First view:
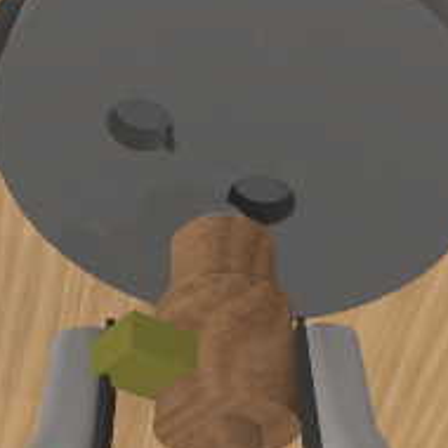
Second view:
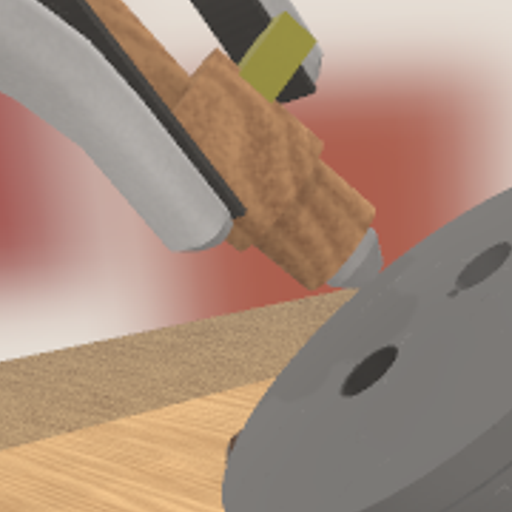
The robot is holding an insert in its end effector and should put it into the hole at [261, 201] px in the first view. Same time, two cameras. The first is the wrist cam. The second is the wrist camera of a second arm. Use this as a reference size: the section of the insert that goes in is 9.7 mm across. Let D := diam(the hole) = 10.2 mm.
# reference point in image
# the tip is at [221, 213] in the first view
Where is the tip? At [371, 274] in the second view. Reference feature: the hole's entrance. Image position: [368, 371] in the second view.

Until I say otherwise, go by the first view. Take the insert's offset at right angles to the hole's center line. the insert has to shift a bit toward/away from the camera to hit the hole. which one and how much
away, 7.5 mm

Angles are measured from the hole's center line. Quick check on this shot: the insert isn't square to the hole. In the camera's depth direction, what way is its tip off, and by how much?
Toward the camera, 8°

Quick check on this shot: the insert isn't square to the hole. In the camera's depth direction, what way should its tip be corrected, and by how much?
Away from the camera, 8°

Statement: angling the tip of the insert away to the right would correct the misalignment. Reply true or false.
true

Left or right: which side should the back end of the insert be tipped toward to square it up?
Left
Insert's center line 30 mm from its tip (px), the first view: [226, 404]
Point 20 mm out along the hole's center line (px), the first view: [250, 299]
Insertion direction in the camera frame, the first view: [0.11, -0.68, 0.73]
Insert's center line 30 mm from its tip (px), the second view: [195, 125]
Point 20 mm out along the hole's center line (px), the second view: [279, 265]
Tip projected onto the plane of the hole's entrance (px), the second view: [419, 334]
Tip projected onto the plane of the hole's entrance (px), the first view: [229, 161]
